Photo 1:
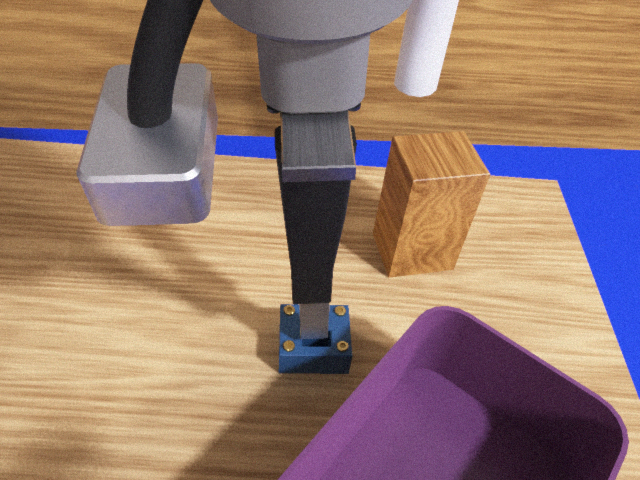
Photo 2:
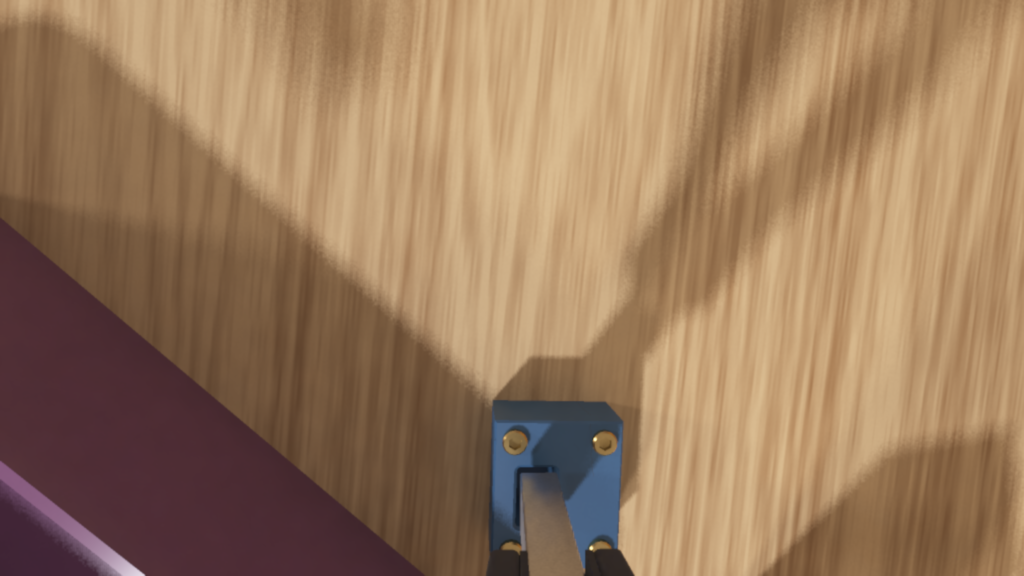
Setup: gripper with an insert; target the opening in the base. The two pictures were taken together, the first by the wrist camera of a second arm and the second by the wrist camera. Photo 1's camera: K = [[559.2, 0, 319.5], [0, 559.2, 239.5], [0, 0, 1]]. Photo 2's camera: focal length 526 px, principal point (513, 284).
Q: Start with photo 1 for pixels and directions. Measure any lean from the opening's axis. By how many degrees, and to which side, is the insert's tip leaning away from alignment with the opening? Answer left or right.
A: 3 degrees, right

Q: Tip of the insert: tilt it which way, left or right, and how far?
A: 3° to the left

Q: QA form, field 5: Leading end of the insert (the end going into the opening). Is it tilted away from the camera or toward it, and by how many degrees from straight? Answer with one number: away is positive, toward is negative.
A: 4°

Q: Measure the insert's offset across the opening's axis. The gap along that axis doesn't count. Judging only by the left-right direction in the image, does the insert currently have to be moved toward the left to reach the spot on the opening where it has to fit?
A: No

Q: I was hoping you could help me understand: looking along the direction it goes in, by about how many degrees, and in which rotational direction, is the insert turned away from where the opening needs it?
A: 2° counterclockwise

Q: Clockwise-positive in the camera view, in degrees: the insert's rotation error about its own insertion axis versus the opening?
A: -2°
